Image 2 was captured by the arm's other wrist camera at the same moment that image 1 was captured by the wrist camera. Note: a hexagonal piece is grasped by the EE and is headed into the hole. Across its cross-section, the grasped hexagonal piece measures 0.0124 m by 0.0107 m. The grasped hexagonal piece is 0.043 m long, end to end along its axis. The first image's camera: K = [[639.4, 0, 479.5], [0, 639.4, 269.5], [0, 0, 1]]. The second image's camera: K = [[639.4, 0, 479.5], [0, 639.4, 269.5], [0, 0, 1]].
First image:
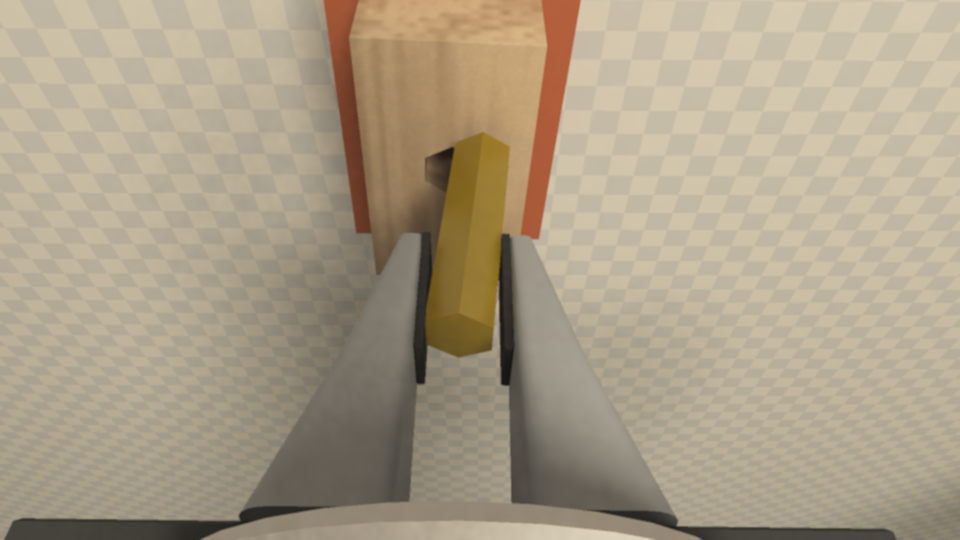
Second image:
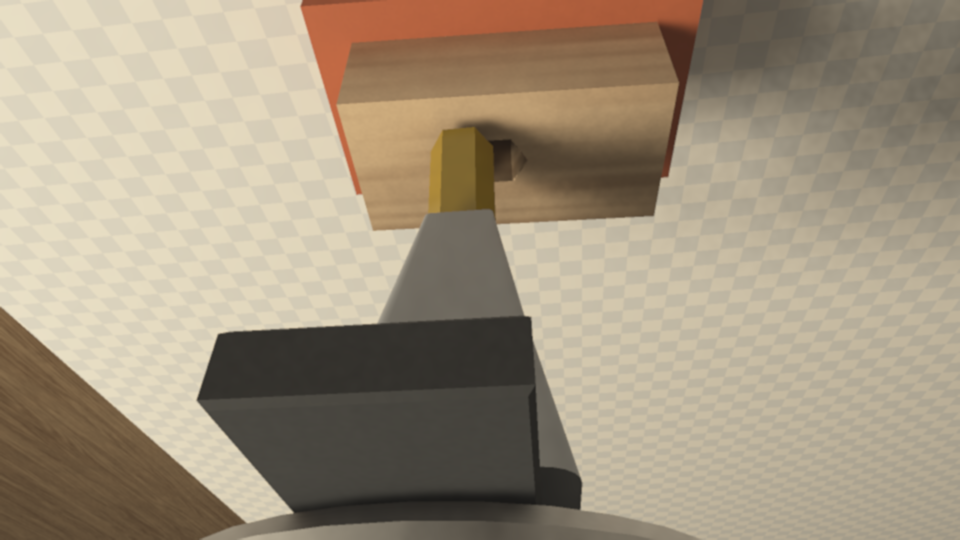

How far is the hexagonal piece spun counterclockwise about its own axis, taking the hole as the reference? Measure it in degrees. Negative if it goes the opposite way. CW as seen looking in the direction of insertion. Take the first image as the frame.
1

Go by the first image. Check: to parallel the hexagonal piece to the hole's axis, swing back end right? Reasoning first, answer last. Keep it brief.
Tip at [482, 156]
30 mm back along its center line: [467, 271]
If it were straight, that would be at [482, 271]
The difference has a component of 15.2 px left
At about 5.91 px/mm, that's 15.2 / 5.91 = 2.6 mm
Its back end leans asin(2.6 / 30) = 5° that way, so its tip points right
So: yes

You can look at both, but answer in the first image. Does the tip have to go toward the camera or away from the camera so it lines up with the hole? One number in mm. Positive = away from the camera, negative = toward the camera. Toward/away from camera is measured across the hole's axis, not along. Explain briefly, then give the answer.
The first image: tip at [482, 156], hole at [451, 171]
The second image: tip at [461, 148], hole at [496, 162]
Let g be the gap along the axis, d the offset away from the first image's camera, and s the offset to the right in the first image
s ≈ 6.2 mm
In the first image it looks -3.2 mm out along the axis: 0.65 g + 0.76 d - 0.03 s = -3.2
In the second image it looks -6.7 mm across the axis (right is positive): 1.0 d - 0.05 s = -6.7
Solving: g = 2.8 mm, d = -6.4 mm
So: 6.4
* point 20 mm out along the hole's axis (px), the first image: [448, 241]
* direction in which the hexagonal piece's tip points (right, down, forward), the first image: [0.09, -0.76, 0.64]
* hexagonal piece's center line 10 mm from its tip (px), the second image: [461, 186]
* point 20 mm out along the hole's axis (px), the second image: [497, 232]
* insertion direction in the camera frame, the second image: [0.00, -0.76, 0.65]
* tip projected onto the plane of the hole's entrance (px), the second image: [462, 140]
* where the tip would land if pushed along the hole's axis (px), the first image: [482, 148]

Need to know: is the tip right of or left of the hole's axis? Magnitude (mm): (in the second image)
6.9 mm left

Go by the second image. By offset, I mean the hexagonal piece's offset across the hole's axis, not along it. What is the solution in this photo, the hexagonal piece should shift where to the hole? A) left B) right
B

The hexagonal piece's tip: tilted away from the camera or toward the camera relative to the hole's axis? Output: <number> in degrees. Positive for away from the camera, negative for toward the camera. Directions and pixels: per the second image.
-5

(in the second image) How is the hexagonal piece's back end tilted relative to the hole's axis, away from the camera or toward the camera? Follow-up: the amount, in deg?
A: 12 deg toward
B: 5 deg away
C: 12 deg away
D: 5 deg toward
B
